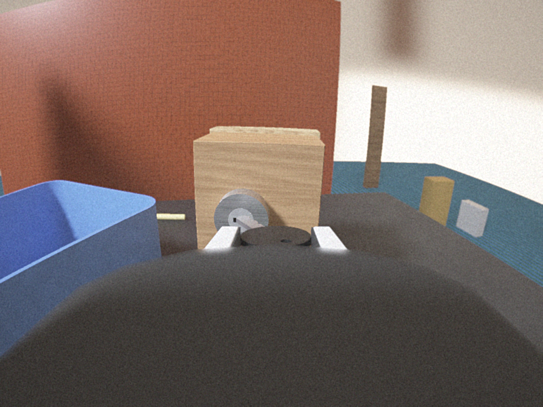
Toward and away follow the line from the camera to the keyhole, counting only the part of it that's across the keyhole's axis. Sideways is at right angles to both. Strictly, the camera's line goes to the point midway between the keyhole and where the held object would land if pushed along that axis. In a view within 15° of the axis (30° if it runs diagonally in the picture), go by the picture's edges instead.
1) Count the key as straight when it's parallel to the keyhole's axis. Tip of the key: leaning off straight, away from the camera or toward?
Away
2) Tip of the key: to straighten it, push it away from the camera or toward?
Toward
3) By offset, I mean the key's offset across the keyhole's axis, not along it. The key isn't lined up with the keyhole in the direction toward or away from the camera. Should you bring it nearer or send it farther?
Farther
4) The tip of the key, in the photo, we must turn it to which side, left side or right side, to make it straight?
right
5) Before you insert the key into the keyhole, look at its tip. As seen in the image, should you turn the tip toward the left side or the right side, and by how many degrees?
The right side, 24 degrees
